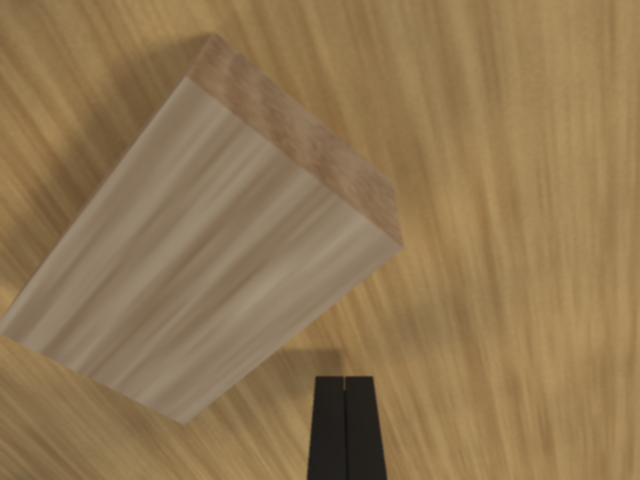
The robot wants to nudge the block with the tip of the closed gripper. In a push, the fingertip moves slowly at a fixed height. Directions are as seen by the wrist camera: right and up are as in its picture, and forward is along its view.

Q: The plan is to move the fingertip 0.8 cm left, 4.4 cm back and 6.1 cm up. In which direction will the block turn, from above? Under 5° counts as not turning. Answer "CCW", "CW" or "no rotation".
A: CCW

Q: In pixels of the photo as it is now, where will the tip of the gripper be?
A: [309, 109]

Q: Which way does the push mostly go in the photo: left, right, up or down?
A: up

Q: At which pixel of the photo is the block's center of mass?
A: [197, 254]

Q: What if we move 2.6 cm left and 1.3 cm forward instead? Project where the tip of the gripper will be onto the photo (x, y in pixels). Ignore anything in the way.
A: [246, 381]

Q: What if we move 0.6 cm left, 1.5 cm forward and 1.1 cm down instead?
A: [320, 418]
